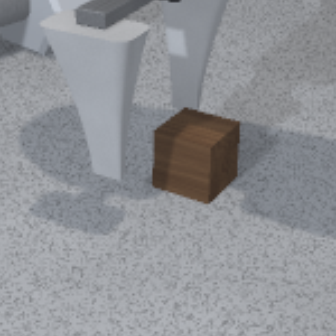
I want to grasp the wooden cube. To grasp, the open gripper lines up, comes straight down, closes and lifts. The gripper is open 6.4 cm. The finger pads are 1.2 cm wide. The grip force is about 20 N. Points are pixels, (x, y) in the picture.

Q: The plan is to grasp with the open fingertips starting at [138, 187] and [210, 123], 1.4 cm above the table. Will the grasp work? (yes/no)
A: yes
